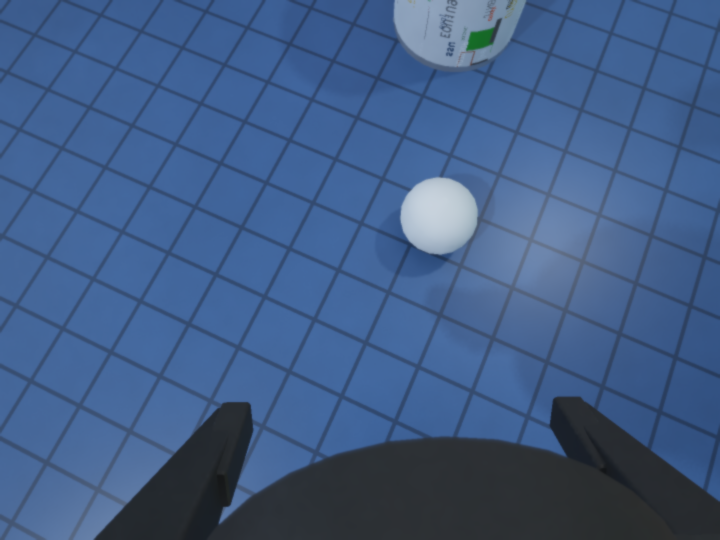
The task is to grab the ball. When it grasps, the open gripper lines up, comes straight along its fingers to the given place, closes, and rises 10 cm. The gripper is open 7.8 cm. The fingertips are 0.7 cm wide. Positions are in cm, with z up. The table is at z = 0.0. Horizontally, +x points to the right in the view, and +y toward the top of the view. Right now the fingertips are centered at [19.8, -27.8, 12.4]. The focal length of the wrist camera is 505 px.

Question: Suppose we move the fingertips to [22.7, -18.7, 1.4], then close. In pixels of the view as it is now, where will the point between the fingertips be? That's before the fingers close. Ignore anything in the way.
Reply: [436, 229]

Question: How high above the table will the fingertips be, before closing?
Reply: 1.4 cm

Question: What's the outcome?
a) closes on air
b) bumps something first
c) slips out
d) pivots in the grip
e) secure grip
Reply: e
